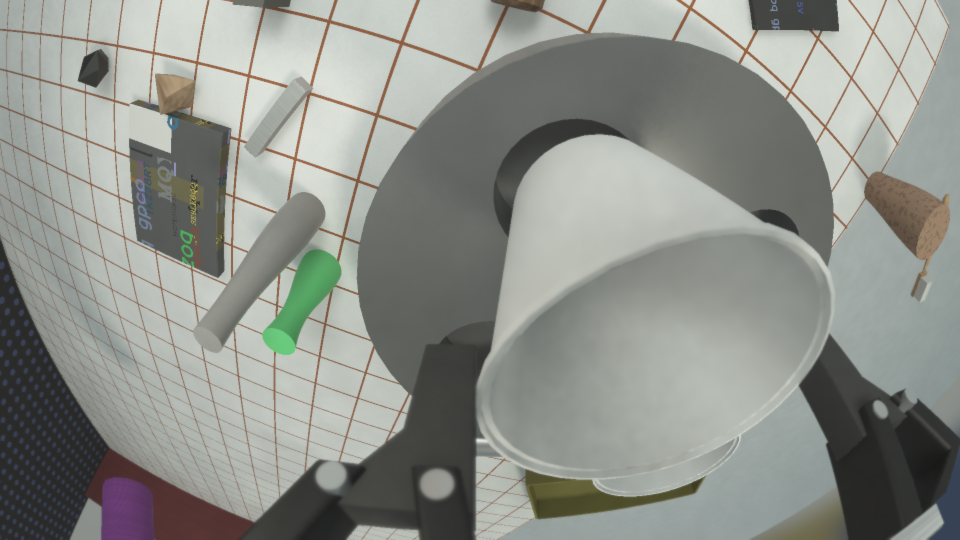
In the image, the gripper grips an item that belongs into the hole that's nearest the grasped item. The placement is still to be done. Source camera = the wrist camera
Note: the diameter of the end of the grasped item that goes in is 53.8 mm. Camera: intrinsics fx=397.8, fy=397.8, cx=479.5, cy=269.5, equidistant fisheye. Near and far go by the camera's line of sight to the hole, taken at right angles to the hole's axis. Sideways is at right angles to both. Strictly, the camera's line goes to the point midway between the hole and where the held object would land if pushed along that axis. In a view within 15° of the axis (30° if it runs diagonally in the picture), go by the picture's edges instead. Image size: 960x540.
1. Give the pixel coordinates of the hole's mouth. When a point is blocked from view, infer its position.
[573, 197]

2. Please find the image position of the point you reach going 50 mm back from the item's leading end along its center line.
[640, 315]

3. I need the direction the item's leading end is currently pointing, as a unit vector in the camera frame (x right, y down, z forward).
[0.00, -0.60, 0.80]

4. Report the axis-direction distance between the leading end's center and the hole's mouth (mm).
9.7 mm

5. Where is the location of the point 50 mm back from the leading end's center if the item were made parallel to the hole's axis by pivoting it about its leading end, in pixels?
[634, 310]

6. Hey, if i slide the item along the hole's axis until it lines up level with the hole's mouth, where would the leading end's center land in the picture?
[587, 199]

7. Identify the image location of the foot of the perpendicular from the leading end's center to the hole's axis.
[578, 209]

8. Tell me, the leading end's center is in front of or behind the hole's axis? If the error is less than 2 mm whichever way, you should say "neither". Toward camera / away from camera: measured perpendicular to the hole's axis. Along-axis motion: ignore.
behind

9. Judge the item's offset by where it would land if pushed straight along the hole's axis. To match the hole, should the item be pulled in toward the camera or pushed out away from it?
Pulled in

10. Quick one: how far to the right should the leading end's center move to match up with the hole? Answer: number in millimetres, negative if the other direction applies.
-4.3

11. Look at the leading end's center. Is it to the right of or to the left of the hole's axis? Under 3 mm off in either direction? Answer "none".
right

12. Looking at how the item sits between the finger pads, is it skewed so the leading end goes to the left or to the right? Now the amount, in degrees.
0 deg

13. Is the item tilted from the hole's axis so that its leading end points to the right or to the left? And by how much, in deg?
left, 1 deg

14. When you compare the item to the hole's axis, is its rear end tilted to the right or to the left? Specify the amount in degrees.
right, 1 deg

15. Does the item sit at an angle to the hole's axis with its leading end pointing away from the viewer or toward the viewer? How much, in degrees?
toward, 3 deg
